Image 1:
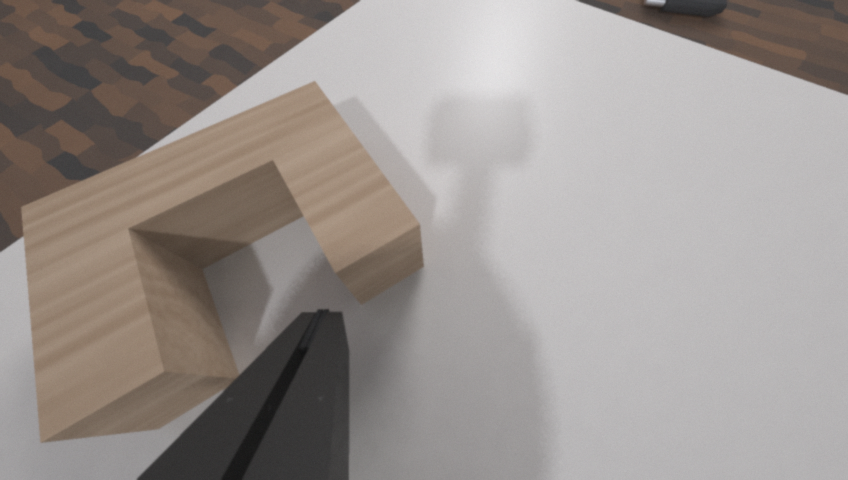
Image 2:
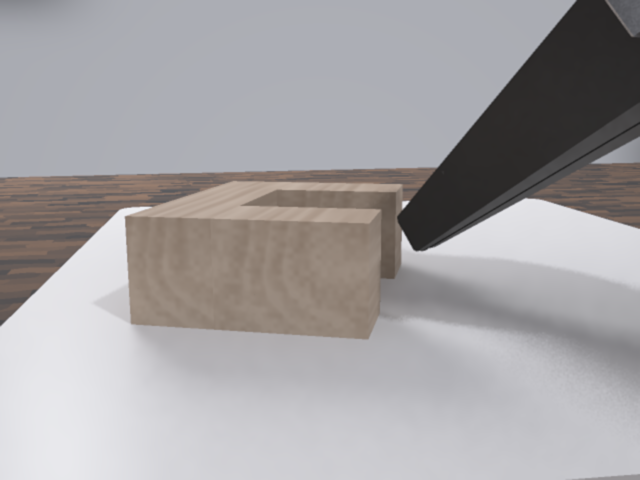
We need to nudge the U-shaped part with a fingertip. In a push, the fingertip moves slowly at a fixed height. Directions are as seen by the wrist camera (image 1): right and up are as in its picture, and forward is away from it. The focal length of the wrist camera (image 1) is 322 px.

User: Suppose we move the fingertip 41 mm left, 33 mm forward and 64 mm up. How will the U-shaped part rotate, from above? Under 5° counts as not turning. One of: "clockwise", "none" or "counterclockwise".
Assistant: counterclockwise

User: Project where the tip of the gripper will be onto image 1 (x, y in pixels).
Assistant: [248, 140]

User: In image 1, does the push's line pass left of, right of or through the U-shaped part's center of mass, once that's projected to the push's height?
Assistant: Right of it

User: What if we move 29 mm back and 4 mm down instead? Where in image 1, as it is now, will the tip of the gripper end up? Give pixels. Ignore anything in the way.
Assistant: [283, 388]

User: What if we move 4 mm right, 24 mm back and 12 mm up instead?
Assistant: [311, 304]

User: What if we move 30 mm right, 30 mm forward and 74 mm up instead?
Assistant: [431, 111]

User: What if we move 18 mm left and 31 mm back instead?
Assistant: [182, 373]
